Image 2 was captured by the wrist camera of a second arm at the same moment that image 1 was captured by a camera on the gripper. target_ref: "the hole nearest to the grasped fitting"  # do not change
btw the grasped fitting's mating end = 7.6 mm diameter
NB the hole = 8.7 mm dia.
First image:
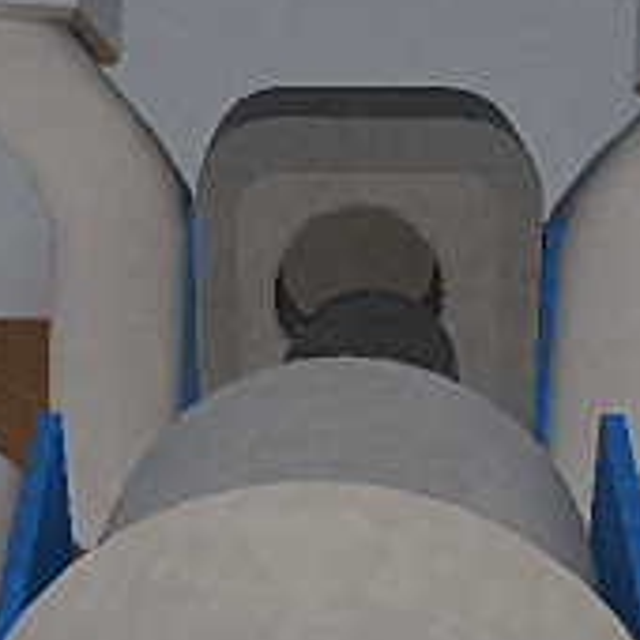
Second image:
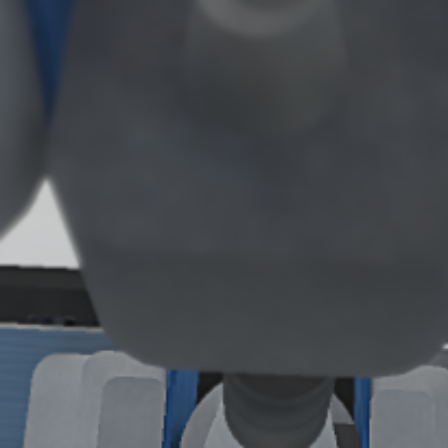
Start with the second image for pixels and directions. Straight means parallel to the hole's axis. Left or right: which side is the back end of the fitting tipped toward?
Left
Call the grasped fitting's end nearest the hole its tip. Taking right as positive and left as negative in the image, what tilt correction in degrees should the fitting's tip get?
-2°
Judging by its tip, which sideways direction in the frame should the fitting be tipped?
Left
